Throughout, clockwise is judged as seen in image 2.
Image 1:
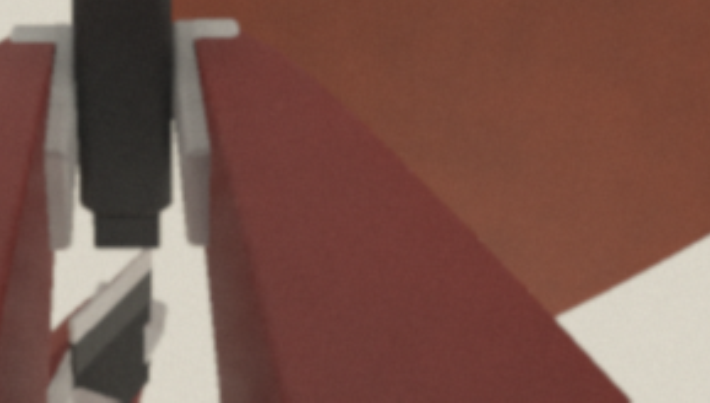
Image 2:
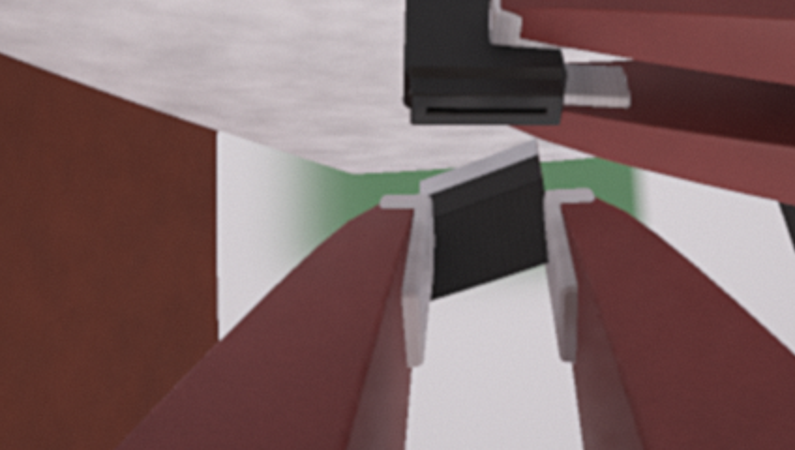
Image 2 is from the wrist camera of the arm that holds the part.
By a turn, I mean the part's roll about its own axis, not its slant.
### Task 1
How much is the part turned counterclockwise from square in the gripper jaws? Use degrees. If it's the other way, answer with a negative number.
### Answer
23

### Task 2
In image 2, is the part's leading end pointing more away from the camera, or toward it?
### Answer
Away
